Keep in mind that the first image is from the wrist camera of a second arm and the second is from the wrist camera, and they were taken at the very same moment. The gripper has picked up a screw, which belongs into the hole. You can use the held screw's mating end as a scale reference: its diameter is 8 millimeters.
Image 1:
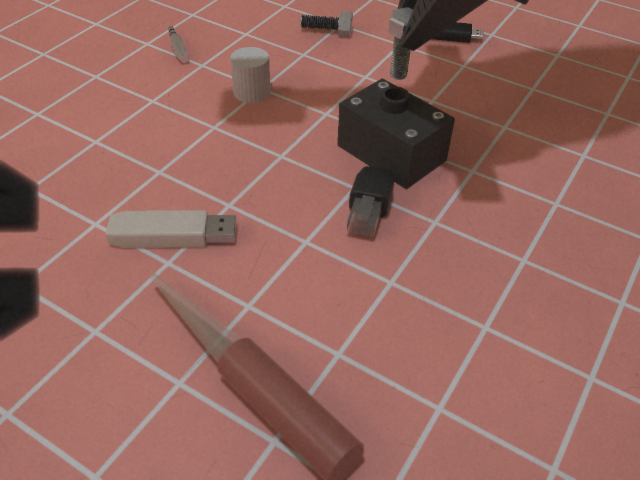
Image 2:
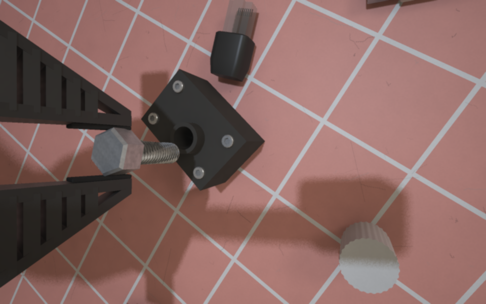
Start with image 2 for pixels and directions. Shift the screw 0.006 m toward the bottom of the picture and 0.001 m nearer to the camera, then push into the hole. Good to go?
No. That move goes the wrong way. Tilt the screw's back end 3° toward the bottom of the picture, pivoting on its tip. Move the screw 0.006 m toward the top of the picture and 0.001 m nearer to the camera. Then slide it straight in.
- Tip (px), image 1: [398, 75]
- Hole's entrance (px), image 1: [395, 94]
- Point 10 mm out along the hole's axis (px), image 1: [397, 75]
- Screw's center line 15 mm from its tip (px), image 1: [402, 46]
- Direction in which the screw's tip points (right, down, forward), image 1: [-0.02, 0.64, 0.76]
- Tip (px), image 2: [171, 153]
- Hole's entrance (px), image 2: [183, 138]
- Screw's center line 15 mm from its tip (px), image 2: [143, 152]
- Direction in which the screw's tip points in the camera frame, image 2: [0.36, 0.03, 0.93]
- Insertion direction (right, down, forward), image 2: [0.36, -0.03, 0.93]
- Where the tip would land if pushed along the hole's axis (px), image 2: [180, 152]
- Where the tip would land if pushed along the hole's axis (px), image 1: [397, 86]
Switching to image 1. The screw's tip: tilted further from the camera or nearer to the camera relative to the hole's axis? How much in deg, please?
3° further
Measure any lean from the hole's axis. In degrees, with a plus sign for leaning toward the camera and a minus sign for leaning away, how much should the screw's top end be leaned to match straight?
-3°
